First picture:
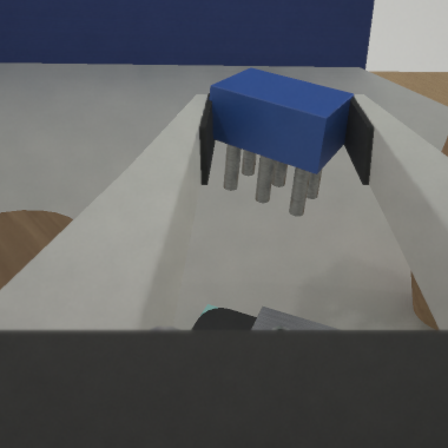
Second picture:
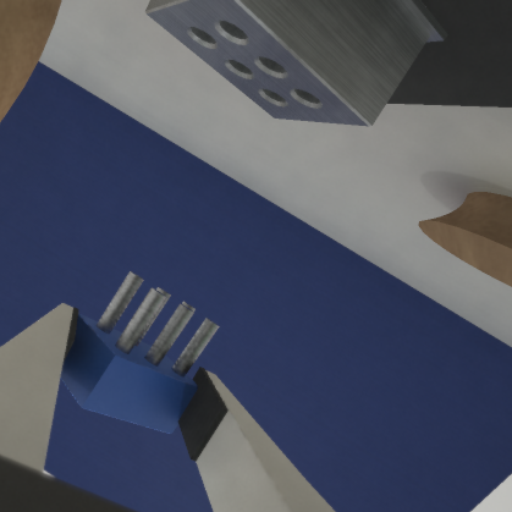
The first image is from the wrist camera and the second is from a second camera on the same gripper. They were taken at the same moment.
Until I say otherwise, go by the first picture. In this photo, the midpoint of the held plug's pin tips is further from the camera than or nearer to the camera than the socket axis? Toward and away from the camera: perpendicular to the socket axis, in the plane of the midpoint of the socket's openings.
further
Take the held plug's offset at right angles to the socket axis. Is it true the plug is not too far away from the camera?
No
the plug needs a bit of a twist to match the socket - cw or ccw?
ccw
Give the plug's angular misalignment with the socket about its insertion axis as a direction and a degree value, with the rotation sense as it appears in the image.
clockwise 8.2 deg
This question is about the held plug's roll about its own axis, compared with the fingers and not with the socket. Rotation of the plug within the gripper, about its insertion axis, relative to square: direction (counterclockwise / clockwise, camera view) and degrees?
clockwise, 28.8°
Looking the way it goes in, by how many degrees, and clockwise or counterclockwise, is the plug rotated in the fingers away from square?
It's rotated 28.8° clockwise away from square.
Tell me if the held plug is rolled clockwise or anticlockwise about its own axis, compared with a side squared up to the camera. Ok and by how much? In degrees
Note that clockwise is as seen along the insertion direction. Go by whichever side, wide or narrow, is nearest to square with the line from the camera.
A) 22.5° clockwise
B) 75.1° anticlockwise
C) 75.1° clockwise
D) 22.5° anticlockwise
A
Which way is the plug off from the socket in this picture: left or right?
left
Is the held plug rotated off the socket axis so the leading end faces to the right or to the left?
left
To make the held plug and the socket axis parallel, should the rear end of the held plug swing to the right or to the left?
left
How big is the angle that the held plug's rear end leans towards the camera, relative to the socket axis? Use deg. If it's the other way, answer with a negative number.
+1.2
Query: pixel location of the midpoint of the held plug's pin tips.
(270, 191)
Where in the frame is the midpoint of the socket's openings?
(309, 358)
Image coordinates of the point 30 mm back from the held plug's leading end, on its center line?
(281, 107)
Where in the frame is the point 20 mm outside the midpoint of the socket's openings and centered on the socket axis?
(314, 311)
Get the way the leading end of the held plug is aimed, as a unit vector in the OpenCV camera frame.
[-0.10, 0.92, 0.37]
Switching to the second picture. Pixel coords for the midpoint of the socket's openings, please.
(254, 68)
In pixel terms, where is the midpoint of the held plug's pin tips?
(175, 299)
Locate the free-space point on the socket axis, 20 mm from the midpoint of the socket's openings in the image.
(206, 153)
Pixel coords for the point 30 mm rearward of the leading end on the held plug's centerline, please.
(120, 382)
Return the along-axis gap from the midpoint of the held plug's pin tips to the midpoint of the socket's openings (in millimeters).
55.0 mm
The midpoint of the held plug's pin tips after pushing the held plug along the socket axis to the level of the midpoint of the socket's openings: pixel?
(284, 114)
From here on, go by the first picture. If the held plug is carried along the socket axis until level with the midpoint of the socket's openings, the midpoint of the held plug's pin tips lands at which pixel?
(263, 320)
